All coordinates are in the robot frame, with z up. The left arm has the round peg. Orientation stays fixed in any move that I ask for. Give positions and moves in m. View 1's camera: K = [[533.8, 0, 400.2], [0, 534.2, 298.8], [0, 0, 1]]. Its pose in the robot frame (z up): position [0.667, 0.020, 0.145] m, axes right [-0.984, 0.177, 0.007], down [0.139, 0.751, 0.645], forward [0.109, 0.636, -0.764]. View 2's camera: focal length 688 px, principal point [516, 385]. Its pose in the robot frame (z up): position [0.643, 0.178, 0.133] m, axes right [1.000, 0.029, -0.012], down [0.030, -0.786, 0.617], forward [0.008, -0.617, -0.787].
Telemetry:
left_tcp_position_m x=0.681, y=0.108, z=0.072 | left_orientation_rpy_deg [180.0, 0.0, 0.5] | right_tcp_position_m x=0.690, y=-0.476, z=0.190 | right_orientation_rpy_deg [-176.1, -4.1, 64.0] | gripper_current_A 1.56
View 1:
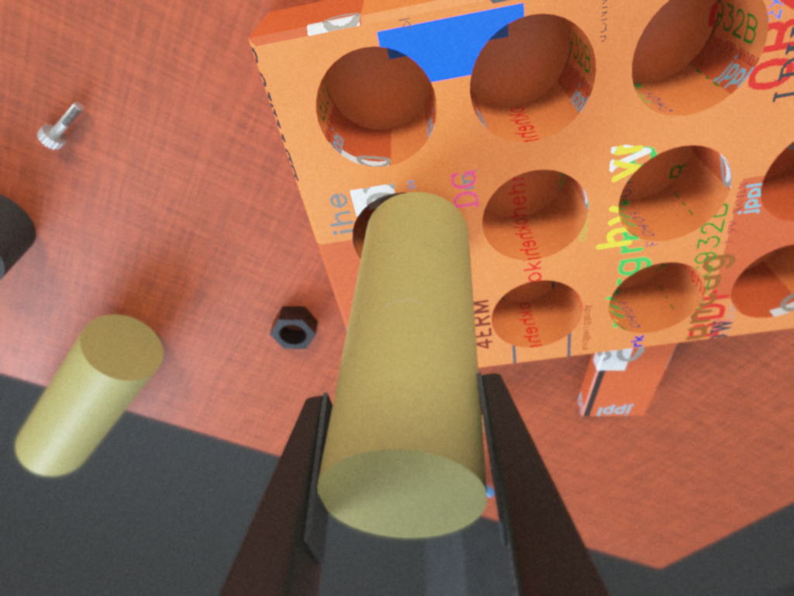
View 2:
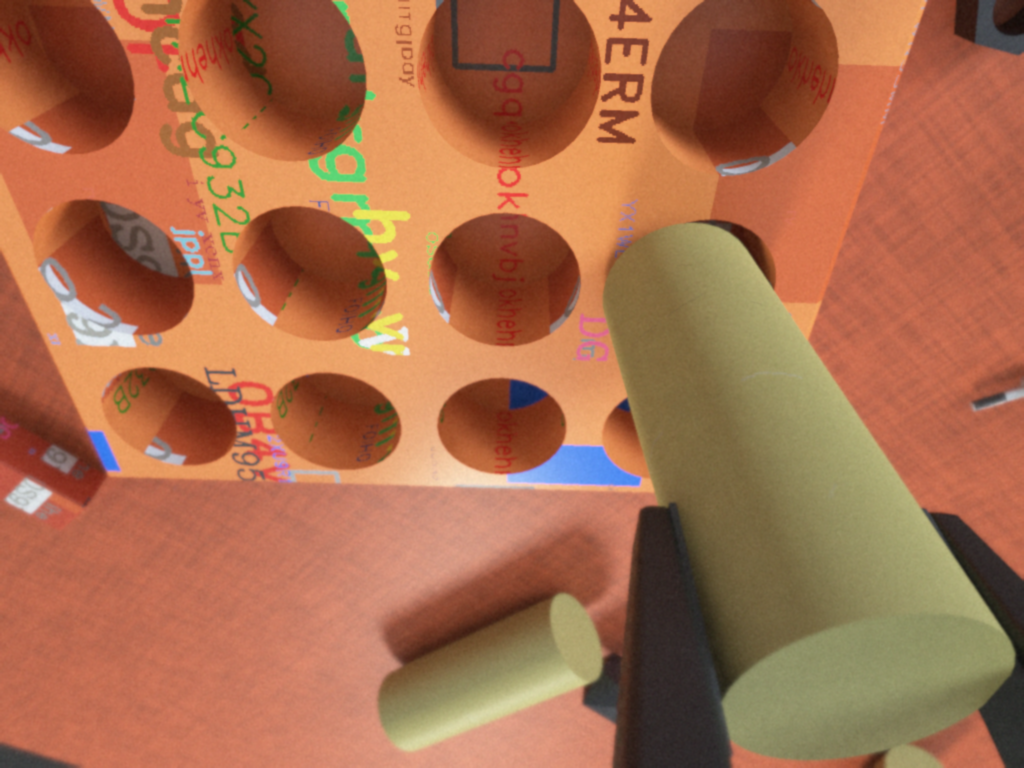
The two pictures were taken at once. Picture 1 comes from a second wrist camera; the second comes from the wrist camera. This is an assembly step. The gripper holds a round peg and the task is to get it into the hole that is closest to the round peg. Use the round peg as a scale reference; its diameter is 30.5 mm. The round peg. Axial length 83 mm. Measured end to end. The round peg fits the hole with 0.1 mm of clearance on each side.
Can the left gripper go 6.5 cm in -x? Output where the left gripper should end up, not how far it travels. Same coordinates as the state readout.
x=0.616, y=0.108, z=0.072

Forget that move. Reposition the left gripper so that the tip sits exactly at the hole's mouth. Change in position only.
x=0.004, y=0.000, z=-0.001
